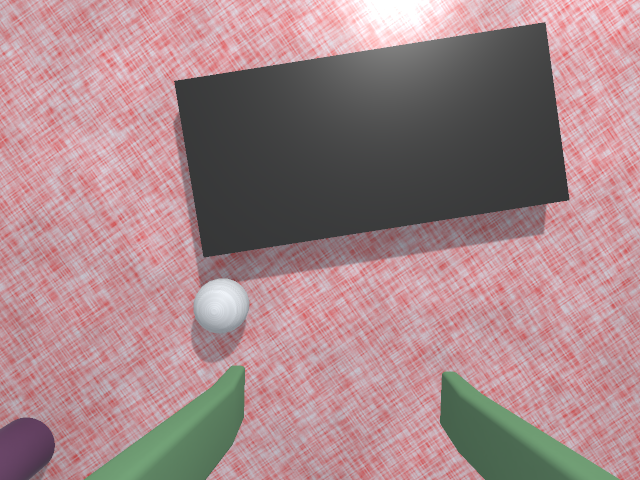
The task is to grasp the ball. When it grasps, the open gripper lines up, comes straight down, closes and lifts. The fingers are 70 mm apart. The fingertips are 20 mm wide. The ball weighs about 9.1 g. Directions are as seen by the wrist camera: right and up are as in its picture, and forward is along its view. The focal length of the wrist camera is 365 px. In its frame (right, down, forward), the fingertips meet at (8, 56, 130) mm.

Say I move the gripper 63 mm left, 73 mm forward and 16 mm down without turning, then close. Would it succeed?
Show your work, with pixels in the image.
Open fingertips: (158, 366) and (283, 370)
Their height above the table: 21 mm
Way in: clear.
Between the pads: nothing. They close 10 mm to the side of it.
Answer: No.

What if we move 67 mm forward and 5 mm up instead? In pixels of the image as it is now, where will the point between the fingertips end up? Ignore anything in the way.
(335, 333)

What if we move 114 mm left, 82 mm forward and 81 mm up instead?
(138, 196)

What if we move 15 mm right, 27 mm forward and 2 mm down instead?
(372, 374)

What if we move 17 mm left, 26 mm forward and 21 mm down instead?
(299, 418)
